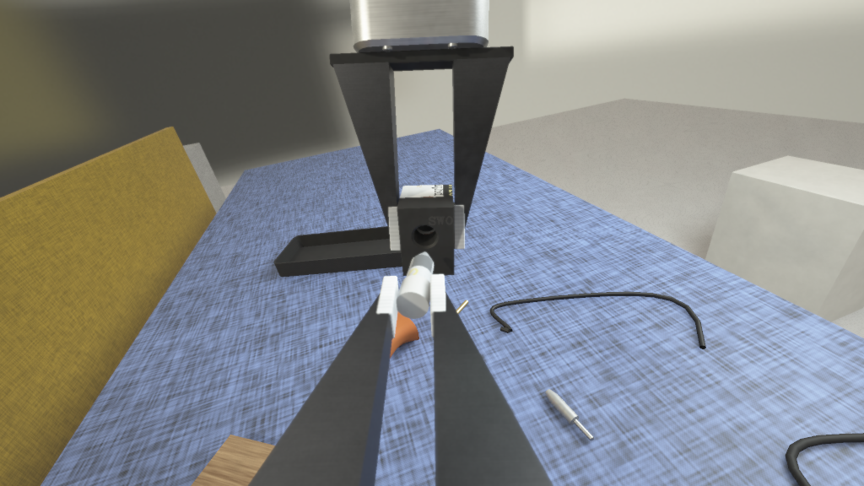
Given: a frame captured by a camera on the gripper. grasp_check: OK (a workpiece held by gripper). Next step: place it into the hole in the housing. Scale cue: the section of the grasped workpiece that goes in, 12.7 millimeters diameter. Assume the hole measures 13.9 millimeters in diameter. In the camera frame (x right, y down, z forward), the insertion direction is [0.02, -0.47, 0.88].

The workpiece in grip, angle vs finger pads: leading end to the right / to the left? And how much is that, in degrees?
right, 7 degrees

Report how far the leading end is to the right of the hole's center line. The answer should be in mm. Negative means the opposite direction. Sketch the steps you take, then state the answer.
Leading end at (424, 254), hole at (425, 236)
Gap along the axis ≈ 10.1 mm
Pushed straight in, it lands at (425, 245)
Its miss has a component of 1.3 px to the right
Scale that way ≈ 1.67 px/mm
Offset = 1.3 / 1.67 = 0.8 mm
=> 0.8

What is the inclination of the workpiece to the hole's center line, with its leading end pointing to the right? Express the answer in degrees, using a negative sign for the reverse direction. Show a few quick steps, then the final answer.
Leading end at (424, 254)
30 mm back along its center line: (417, 284)
If it were straight, that would be at (422, 284)
The difference has a component of 5.3 px to the left
At about 2.0 px/mm, that's 5.3 / 2.0 = 2.6 mm
Its back end leans asin(2.6 / 30) = 5° that way, so its leading end points to the right
=> 5

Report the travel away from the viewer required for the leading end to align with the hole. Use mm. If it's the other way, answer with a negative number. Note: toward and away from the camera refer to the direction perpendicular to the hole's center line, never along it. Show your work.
Leading end at (424, 254), hole at (425, 236)
Gap along the axis ≈ 10.1 mm
Pushed straight in, it lands at (425, 245)
Its miss has a component of 9.0 px away from the viewer
Scale that way ≈ 1.47 px/mm
Offset = 9.0 / 1.47 = 6.1 mm
=> -6.1

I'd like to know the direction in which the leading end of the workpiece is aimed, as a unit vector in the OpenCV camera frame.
[0.11, -0.46, 0.88]

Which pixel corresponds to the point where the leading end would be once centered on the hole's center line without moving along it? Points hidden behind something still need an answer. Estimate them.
(424, 244)
